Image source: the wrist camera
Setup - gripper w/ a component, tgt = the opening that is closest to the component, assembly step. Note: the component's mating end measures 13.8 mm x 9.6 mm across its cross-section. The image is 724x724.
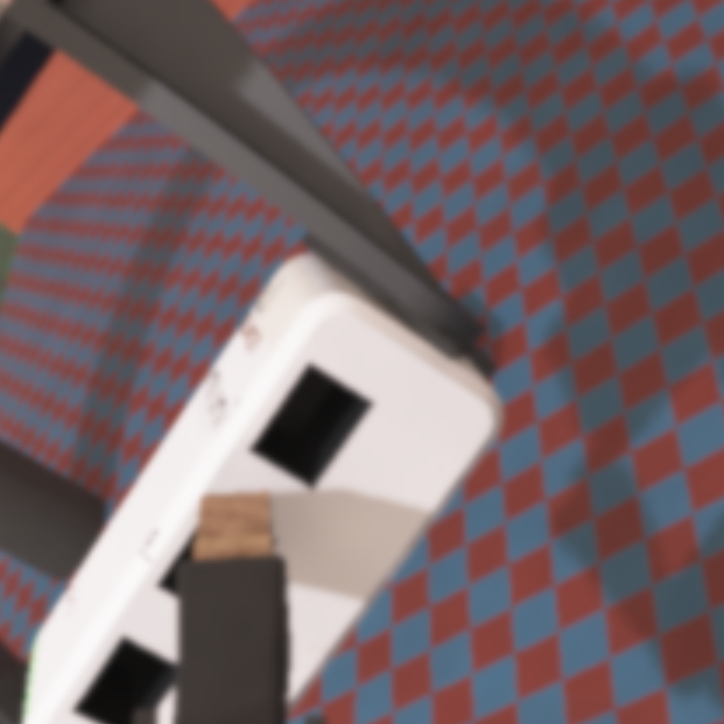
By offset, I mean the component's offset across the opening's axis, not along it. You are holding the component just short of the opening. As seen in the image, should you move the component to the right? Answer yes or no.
No
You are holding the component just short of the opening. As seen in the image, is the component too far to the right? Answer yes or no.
Yes
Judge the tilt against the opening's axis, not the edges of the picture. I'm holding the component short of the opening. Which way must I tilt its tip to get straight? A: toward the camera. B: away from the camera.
B
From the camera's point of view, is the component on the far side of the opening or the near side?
The near side
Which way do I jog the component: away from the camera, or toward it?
away
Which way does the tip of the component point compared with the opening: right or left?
Right
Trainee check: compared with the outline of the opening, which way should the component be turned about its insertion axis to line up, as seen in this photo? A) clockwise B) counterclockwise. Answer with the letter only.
A
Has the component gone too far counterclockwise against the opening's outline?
Yes
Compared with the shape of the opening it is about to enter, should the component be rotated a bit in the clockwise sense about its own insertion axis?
Yes
